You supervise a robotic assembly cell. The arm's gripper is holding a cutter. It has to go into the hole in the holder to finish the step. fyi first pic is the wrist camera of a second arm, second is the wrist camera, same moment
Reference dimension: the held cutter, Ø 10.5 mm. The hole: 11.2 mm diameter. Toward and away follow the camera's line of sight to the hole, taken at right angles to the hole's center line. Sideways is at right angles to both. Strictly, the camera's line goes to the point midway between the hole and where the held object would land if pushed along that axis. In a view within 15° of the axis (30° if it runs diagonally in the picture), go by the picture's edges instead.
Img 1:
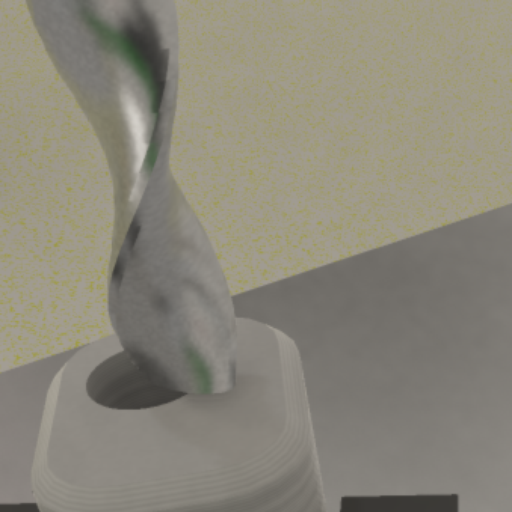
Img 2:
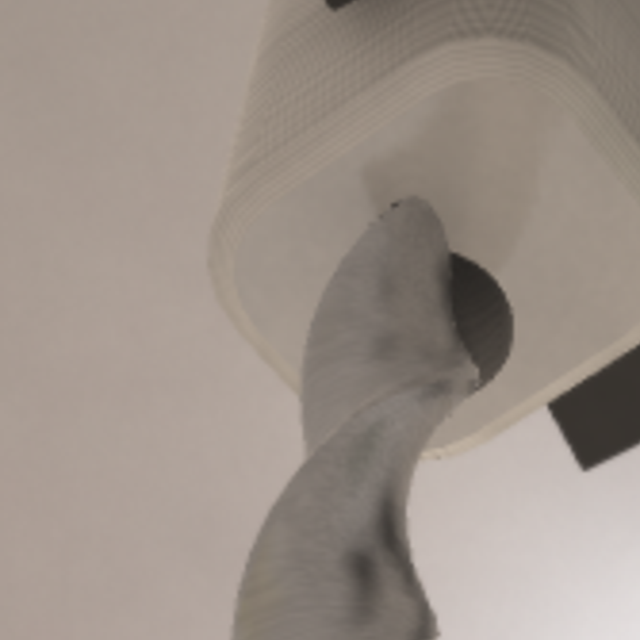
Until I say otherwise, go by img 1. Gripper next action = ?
Tilt the cutter's back end 3 degrees toward the viewer, pivoting on its leading end. Move the cutter 3 mm to the left and 2 mm away from the viewer. Then push it straight in.
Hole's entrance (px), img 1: (148, 374)
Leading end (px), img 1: (187, 377)
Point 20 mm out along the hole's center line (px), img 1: (91, 172)
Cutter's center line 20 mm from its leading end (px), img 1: (139, 167)
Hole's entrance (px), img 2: (426, 326)
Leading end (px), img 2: (413, 271)
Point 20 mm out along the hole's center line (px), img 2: (411, 486)
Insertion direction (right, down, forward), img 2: [-0.09, -0.58, 0.81]
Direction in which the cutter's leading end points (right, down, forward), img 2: [-0.04, -0.60, 0.80]
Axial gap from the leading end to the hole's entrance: 0 mm
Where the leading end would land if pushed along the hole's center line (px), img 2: (413, 269)
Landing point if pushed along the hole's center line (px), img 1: (187, 379)
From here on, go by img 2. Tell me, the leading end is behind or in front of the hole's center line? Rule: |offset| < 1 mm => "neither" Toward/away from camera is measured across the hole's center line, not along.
In front
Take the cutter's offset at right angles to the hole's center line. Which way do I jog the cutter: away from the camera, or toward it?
away
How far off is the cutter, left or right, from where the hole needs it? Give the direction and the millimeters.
1 mm left
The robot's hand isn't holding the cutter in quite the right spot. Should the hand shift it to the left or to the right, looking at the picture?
It should shift it to the right.
